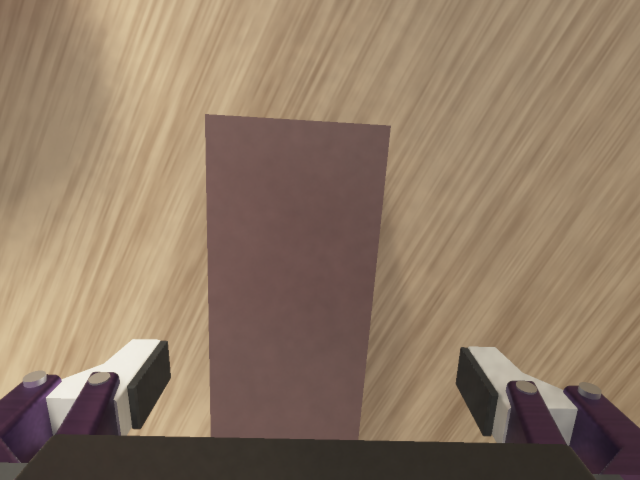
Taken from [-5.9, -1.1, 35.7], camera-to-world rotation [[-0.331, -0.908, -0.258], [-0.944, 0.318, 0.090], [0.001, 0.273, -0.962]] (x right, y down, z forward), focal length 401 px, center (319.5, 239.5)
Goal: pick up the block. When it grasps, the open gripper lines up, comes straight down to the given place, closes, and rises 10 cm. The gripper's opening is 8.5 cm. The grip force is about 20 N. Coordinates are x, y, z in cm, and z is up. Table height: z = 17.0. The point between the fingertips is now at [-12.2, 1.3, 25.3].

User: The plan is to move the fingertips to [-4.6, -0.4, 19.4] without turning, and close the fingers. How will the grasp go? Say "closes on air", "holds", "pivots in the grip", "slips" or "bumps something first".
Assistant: slips

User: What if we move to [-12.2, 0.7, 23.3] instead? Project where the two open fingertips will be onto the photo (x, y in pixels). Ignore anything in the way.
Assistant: [205, 321] and [453, 327]
